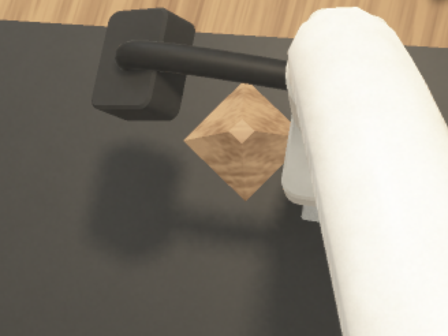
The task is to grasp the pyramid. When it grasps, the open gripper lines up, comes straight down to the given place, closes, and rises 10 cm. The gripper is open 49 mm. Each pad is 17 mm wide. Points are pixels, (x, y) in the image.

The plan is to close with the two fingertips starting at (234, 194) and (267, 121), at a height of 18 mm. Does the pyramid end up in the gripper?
No
